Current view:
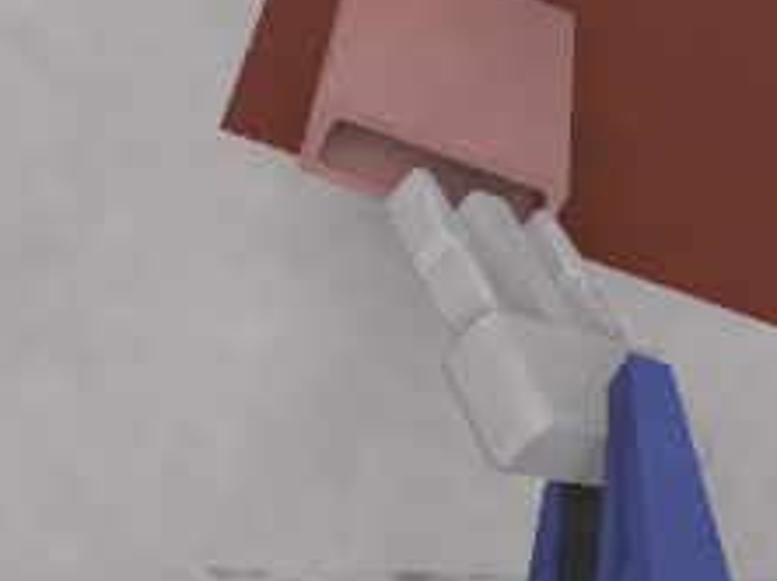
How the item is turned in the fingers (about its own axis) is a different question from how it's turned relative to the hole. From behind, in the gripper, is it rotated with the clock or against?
with
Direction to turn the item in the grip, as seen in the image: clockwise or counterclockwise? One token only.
counterclockwise
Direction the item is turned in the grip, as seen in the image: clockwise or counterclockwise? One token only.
clockwise
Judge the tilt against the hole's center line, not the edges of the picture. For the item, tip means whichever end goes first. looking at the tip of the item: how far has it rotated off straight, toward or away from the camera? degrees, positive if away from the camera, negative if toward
-8.5°
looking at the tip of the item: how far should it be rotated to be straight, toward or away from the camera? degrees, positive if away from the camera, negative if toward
+8.5°
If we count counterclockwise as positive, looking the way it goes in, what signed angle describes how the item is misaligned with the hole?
-18.0°
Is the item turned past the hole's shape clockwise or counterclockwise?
clockwise
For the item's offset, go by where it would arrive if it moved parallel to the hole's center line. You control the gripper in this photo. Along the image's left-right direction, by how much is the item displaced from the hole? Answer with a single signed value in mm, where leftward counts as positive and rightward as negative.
-4.5 mm
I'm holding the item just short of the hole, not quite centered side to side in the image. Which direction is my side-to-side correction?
Leftward.
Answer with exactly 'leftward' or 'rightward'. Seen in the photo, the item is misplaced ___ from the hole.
rightward
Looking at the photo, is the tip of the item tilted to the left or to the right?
To the left.
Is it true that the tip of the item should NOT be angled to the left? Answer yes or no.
yes
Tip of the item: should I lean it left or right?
Right.
